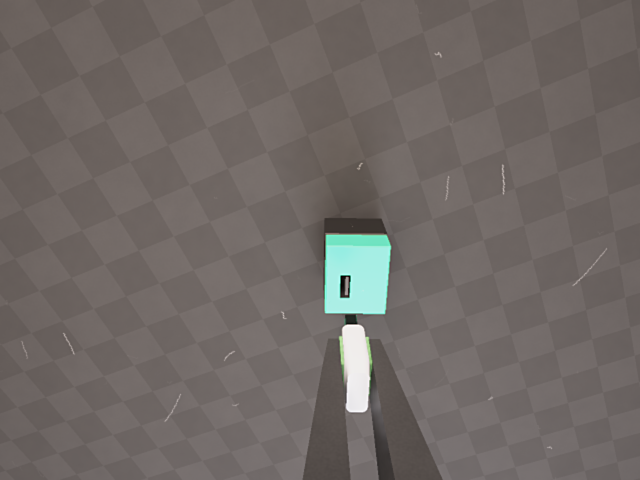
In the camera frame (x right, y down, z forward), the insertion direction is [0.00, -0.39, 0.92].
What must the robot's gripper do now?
It's lined up and straight, so guide it straight in.
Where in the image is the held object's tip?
[350, 327]
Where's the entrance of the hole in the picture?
[345, 286]
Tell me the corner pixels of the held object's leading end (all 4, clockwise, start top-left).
[344, 314], [356, 314], [354, 339], [343, 339]
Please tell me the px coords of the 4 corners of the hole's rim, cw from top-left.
[340, 274], [351, 274], [349, 298], [339, 298]
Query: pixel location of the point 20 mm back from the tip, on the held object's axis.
[353, 359]
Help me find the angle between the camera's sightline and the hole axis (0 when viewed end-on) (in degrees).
29
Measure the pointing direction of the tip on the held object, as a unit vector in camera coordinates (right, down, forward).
[0.00, -0.39, 0.92]
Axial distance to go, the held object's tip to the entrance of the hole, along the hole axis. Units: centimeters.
3.36 cm
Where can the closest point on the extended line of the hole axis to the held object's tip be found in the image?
[349, 327]
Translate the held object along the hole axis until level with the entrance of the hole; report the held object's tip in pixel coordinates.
[345, 286]
